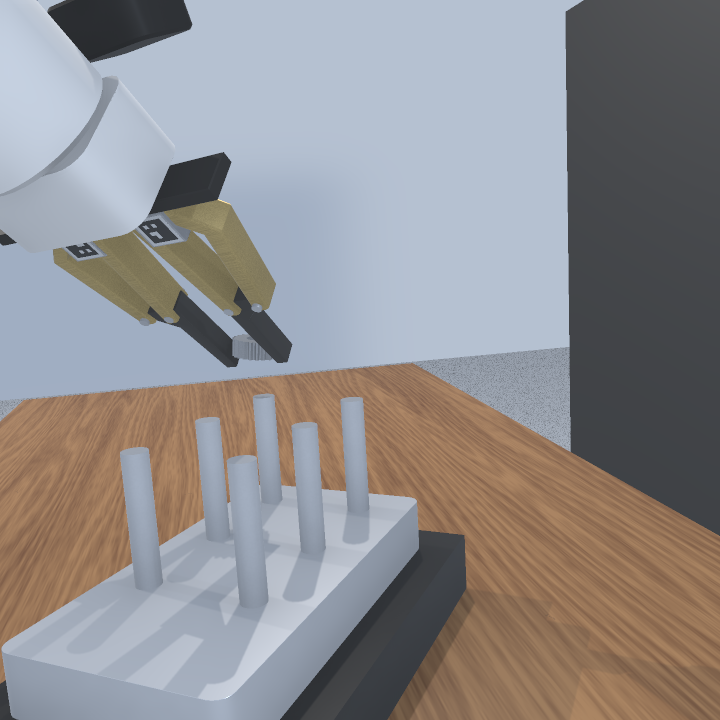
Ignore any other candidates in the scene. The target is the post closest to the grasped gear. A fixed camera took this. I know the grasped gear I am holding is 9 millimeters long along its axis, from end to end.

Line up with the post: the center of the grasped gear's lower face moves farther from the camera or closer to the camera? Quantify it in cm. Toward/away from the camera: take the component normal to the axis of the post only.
Can't tell exactly from this view: probably between 0.80 cm closer and 0.30 cm farther. I'd look again from closer, or from another side.
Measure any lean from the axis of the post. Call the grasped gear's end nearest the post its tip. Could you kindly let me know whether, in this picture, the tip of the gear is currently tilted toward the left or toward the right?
The tip is tilted toward the left.
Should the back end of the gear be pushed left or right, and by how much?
Left, 5.8°
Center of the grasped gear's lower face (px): (257, 355)
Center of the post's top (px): (263, 396)
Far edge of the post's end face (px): (263, 393)
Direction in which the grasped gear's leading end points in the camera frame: [-0.05, 0.98, 0.22]
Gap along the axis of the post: 2.09 cm
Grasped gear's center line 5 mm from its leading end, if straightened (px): (256, 345)
